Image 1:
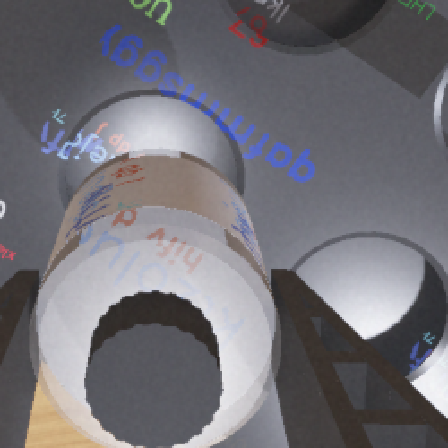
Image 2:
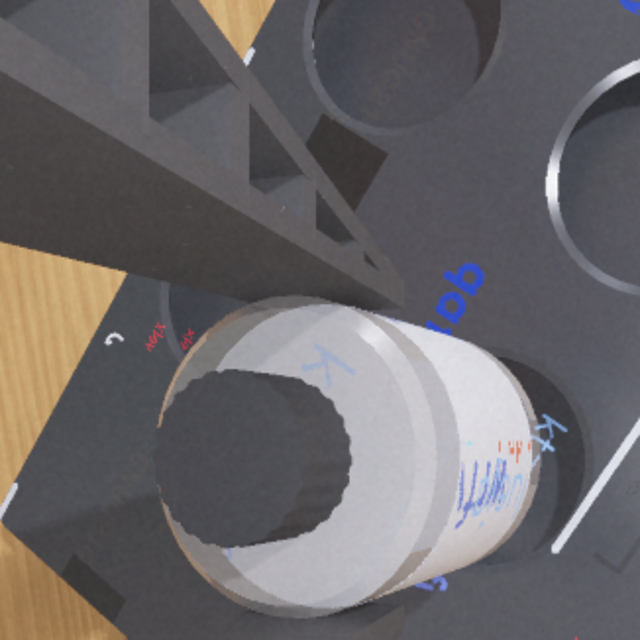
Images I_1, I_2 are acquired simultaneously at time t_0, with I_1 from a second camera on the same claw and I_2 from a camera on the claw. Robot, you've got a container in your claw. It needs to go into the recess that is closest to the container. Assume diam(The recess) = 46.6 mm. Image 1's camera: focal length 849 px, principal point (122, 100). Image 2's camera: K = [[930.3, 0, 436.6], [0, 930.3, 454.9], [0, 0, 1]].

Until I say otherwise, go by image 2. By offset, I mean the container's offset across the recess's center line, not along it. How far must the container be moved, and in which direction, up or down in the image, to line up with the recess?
1.4 mm down
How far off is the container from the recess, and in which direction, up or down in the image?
1.4 mm up
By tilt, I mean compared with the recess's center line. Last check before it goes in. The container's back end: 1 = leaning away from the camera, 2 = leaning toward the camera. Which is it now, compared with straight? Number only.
1
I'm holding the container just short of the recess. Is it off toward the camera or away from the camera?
It's off toward the camera.
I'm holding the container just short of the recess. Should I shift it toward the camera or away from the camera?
I should shift it away from the camera.
